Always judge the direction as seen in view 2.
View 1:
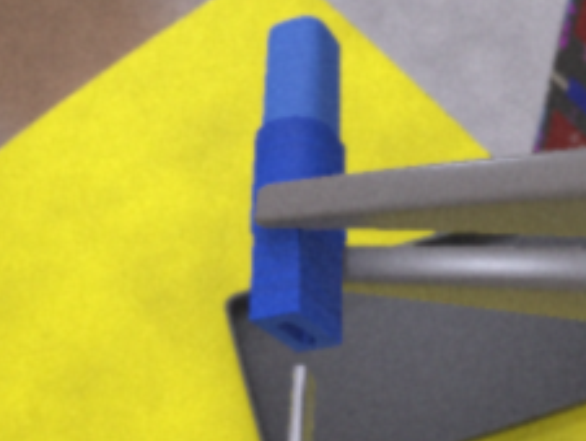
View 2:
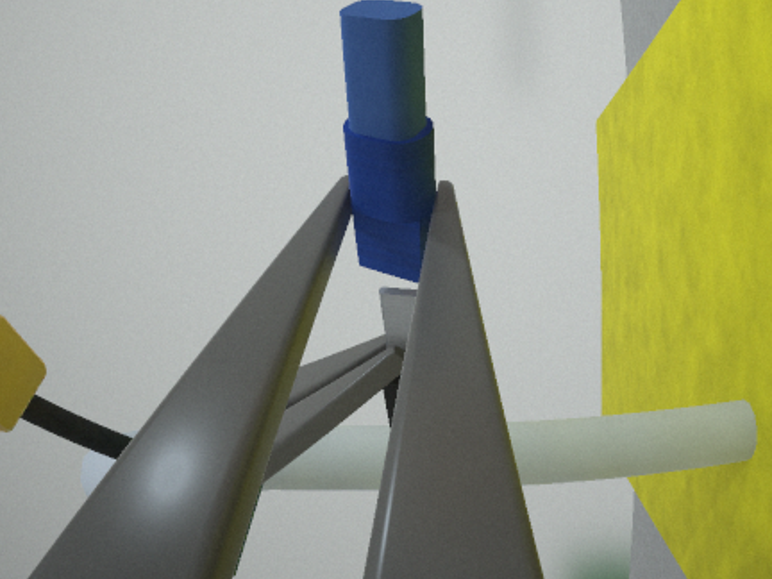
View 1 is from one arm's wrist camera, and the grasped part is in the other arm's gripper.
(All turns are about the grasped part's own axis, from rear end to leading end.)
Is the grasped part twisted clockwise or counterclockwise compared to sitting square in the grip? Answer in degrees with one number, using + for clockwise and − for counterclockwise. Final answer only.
+18
